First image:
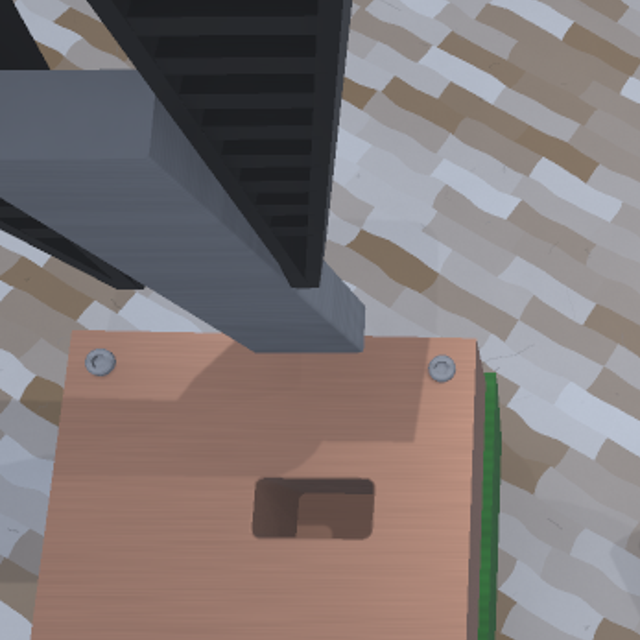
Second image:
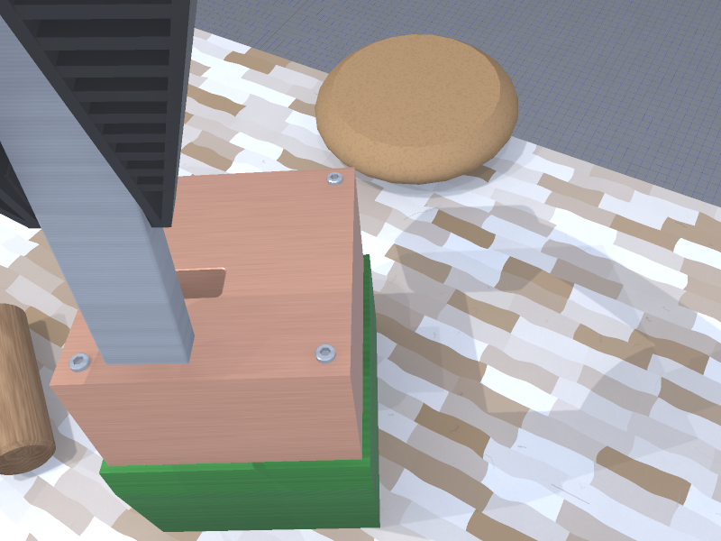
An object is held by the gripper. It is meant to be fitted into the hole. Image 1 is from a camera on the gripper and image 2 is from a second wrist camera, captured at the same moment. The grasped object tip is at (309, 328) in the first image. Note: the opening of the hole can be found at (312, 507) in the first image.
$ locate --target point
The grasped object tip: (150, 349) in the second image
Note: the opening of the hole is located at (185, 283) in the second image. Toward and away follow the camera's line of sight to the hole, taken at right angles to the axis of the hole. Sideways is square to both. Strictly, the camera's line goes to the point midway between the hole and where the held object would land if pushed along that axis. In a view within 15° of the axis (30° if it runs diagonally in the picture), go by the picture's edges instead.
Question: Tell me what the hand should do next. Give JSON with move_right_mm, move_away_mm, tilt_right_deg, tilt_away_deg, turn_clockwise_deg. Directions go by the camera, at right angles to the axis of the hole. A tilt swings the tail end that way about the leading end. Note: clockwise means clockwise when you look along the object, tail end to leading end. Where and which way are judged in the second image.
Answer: {"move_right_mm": 12.8, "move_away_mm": 24.1, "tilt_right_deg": -4, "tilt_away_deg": 1, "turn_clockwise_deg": 1}
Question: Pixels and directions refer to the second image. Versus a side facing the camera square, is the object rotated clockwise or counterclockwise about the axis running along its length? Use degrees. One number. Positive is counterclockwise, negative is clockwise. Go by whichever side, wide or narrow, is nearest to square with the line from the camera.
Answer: -27
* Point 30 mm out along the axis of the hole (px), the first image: (262, 492)
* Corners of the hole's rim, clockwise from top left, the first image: (255, 477), (374, 479), (370, 538), (250, 537)
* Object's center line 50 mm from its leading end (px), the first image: (174, 218)
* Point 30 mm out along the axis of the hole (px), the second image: (149, 190)
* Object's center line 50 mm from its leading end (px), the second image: (76, 152)
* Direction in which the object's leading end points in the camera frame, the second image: [0.01, 0.69, 0.72]
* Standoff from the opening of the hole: 10.0 mm
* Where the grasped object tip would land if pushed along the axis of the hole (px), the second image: (164, 376)
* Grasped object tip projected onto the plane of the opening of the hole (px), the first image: (322, 343)
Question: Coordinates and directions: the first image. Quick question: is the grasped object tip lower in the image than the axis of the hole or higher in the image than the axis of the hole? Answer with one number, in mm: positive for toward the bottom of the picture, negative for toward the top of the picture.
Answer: -27.3
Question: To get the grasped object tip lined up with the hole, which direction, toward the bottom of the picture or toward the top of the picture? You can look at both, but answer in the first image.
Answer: Down
